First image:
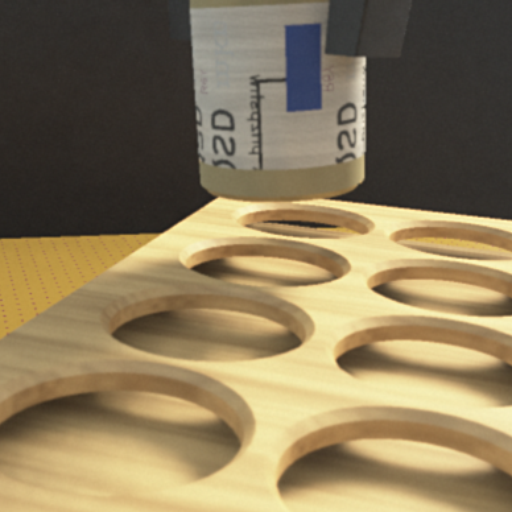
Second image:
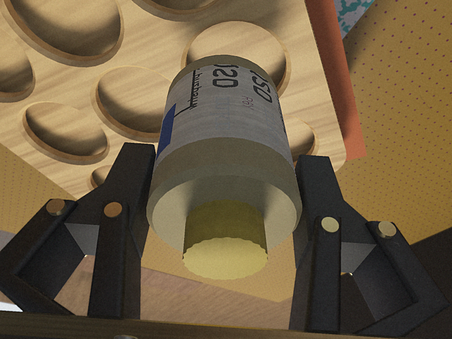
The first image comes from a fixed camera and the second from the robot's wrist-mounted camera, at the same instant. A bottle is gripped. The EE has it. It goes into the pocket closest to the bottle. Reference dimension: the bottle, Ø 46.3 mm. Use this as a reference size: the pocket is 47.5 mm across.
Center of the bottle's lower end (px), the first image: (282, 185)
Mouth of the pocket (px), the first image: (265, 259)
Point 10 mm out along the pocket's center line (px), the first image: (267, 226)
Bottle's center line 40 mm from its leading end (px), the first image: (278, 38)
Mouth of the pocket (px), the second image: (235, 73)
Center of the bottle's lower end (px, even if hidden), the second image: (222, 104)
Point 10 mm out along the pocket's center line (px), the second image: (234, 86)
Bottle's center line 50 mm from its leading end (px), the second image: (224, 195)
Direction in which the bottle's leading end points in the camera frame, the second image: [-0.02, -0.72, 0.69]
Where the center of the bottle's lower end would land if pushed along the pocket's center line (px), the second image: (225, 72)
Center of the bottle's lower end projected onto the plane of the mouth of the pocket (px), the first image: (276, 263)

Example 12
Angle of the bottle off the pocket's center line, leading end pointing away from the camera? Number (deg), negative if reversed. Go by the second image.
4

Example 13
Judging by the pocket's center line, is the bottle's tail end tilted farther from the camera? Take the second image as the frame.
No

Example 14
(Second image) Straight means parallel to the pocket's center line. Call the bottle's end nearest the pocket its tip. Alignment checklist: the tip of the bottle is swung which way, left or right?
left

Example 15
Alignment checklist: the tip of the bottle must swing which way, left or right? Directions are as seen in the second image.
right

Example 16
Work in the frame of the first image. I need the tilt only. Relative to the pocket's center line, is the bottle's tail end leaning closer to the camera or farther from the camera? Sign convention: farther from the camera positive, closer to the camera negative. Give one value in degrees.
-1
